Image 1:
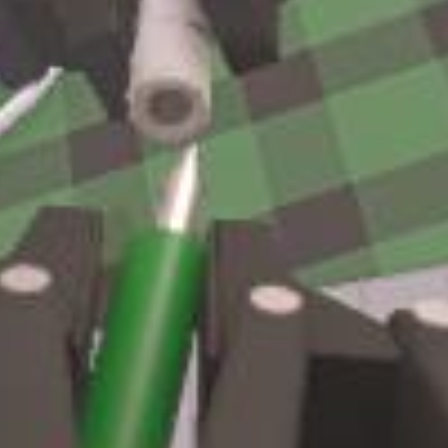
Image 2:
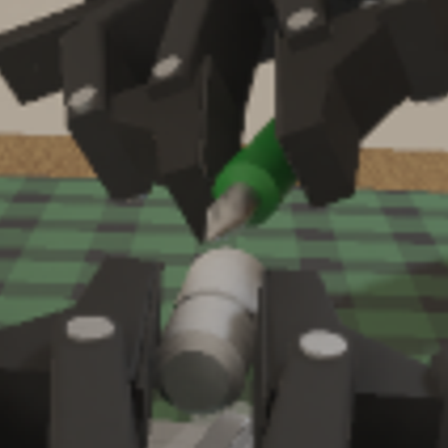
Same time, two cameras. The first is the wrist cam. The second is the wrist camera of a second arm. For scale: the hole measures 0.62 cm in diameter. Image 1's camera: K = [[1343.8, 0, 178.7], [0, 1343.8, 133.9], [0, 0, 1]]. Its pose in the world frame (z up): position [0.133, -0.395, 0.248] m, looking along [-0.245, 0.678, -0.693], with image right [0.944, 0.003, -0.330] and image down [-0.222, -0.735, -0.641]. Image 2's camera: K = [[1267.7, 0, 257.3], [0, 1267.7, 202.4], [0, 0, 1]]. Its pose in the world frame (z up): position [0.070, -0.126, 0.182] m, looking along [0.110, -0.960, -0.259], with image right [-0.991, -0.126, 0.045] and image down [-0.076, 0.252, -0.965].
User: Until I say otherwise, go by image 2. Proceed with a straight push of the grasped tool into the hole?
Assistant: No. Tilt the grasped tool's back end 8 deg left, pivoting on its leading end. Move the grasped tool 4.6 mm right. Then push it straight in.
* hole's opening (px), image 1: [168, 111]
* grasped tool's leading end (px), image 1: [193, 145]
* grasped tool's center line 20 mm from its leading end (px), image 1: [163, 270]
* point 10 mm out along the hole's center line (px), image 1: [163, 163]
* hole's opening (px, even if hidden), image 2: [228, 285]
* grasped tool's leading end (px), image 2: [207, 240]
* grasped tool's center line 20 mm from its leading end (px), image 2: [249, 190]
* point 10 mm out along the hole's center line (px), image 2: [240, 253]
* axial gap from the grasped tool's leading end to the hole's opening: 9.8 mm
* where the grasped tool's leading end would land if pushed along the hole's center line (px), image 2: [194, 271]
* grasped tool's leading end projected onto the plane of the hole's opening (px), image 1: [196, 94]
